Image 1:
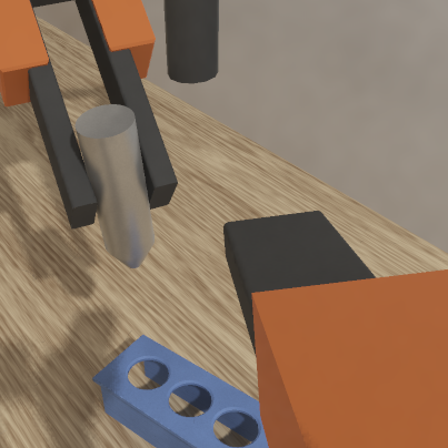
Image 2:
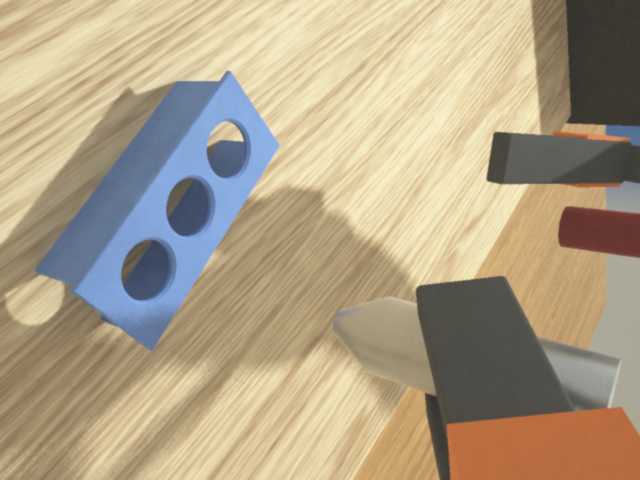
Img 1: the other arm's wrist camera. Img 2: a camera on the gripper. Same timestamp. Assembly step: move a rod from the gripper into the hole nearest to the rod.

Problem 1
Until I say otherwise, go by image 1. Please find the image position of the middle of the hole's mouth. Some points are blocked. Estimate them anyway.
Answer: (148, 372)
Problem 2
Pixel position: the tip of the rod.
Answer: (134, 262)
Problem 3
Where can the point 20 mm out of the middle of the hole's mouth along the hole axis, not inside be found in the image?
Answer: (145, 347)
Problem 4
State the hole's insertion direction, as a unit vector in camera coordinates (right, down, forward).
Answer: [0.06, 0.73, 0.68]
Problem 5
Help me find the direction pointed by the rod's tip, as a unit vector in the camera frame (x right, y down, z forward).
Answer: [0.13, 0.66, 0.74]
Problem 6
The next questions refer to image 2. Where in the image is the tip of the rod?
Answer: (339, 322)
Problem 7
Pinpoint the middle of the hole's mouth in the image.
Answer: (149, 271)
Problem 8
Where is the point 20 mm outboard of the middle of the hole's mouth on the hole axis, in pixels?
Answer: (187, 281)
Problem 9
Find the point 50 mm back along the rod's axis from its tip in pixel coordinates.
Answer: (511, 374)
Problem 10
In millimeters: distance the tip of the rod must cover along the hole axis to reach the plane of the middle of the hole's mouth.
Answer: 80 mm
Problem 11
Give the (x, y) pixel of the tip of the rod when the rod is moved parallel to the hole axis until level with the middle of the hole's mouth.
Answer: (157, 273)
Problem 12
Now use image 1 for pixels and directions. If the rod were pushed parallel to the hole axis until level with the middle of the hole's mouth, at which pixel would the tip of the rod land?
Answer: (145, 377)
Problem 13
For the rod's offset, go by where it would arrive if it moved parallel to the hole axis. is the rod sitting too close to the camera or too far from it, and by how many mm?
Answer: too close to the camera, 4 mm
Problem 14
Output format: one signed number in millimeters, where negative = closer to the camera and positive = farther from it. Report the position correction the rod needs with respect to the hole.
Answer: 4
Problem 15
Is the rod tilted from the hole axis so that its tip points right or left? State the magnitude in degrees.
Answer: right, 4.3°
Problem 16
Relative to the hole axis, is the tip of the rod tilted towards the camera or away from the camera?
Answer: away
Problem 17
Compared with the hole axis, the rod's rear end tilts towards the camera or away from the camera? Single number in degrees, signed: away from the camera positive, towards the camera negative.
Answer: -5.2
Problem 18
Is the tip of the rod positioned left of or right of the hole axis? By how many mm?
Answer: left, 2 mm
